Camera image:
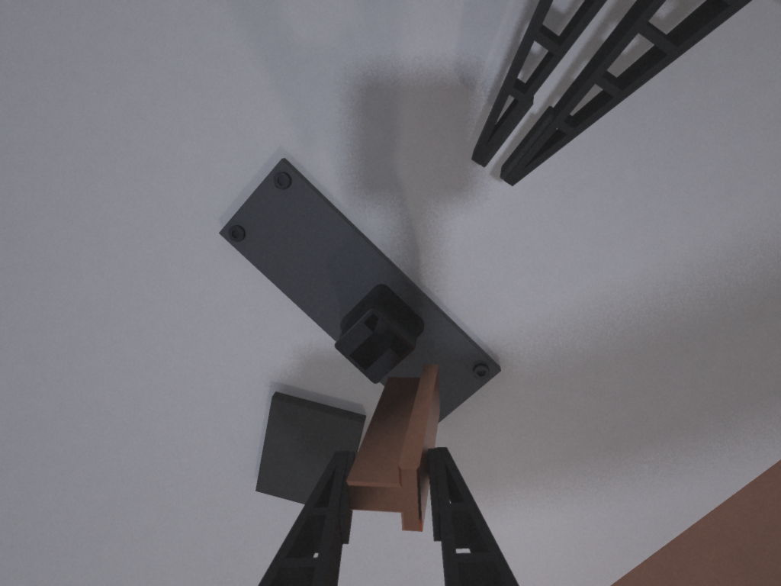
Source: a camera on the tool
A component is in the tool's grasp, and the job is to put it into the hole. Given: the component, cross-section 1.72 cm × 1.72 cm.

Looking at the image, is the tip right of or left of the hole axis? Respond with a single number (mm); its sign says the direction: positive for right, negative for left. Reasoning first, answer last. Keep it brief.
Tip at x=414, y=387, hole at x=374, y=347
Gap along the axis ≈ 3.3 mm
Pushed straight in, it lands at x=414, y=382
Its miss has a component of 47.8 px right
Scale that way ≈ 2.89 px/mm
Offset = 47.8 / 2.89 = 16.5 mm
Answer: +16.5
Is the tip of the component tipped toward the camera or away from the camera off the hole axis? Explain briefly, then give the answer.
If it were straight, the component would be seen about 27° from end-on
It's seen about 25° from end-on
Its rear end leans 27 - 25 = 2° toward the camera, so its tip points away from the camera
Answer: away
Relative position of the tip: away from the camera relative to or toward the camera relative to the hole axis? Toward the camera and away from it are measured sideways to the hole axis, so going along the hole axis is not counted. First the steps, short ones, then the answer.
Tip at x=414, y=387, hole at x=374, y=347
Gap along the axis ≈ 3.3 mm
Pushed straight in, it lands at x=414, y=382
Its miss has a component of 24.4 px away from the camera
Scale that way ≈ 2.63 px/mm
Offset = 24.4 / 2.63 = 9.3 mm
Answer: away
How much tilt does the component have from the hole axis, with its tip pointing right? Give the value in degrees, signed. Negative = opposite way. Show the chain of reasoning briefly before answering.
Tip at x=414, y=387
50 mm back along its center line: x=391, y=469
If it were straight, that would be at x=400, y=478
The difference has a component of 11.0 px left
At about 3.99 px/mm, that's 11.0 / 3.99 = 2.8 mm
Its rear end leans asin(2.8 / 50) = 3° that way, so its tip points right
Answer: +3
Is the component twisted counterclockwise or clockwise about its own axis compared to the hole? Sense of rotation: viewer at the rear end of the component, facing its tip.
clockwise
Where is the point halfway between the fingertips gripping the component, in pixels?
x=391, y=462
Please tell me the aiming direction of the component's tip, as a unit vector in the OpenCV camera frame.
[0.16, -0.25, 0.96]
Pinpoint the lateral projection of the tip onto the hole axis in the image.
x=372, y=351
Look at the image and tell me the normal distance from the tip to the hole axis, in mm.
19.0 mm
